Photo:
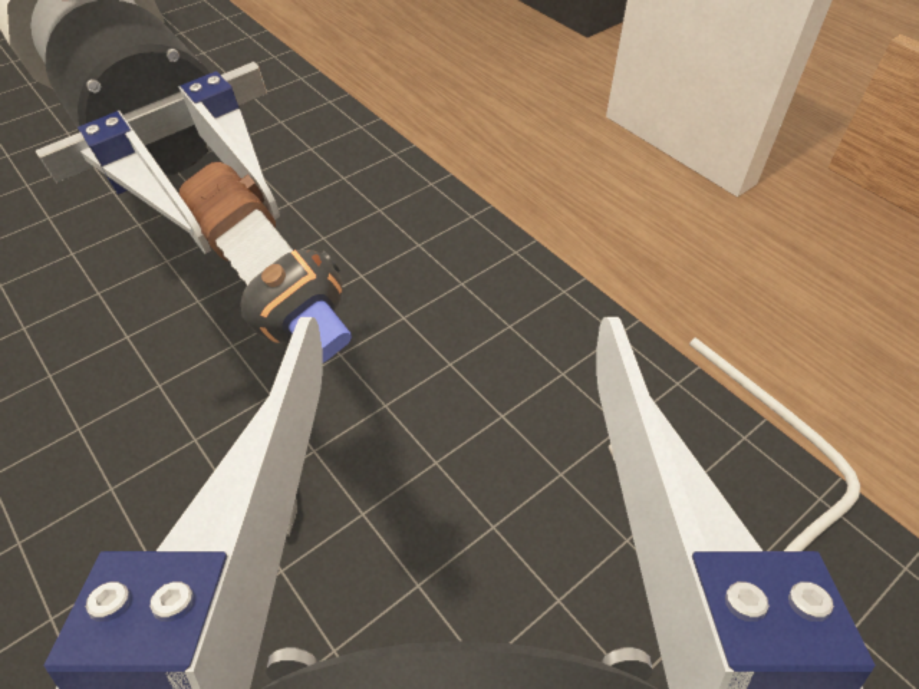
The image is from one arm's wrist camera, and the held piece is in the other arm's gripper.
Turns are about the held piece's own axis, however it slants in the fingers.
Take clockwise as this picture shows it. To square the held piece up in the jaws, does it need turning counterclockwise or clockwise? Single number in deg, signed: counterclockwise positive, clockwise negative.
-14

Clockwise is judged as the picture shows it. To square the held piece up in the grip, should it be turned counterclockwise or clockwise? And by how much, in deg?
14° clockwise
